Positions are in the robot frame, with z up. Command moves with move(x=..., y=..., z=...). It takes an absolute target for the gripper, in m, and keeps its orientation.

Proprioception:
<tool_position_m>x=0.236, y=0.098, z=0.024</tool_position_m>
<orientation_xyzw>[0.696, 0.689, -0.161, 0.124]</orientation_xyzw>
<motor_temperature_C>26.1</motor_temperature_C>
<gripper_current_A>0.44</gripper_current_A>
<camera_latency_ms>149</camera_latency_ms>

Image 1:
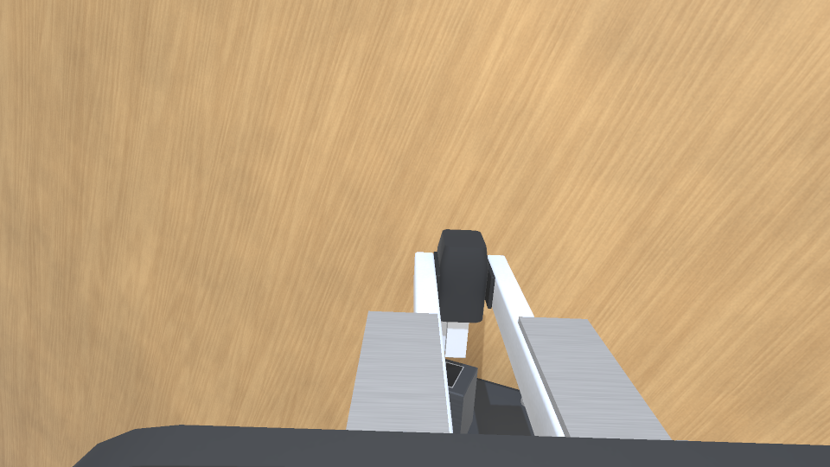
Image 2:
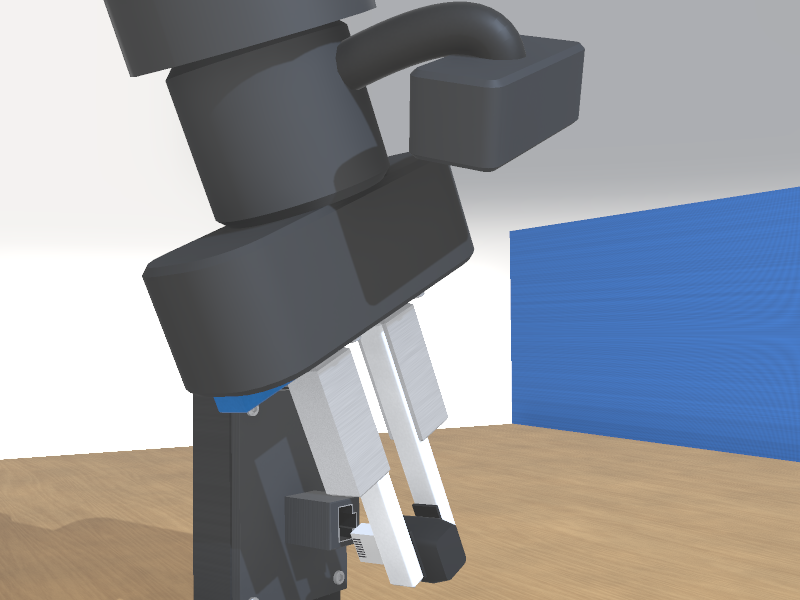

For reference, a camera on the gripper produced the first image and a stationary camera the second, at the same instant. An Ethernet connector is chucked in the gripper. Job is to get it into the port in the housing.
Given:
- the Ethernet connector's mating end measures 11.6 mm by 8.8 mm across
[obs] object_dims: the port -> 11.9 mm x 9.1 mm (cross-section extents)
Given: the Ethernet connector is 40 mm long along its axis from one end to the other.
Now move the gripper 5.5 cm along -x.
move(x=0.181, y=0.098, z=0.024)
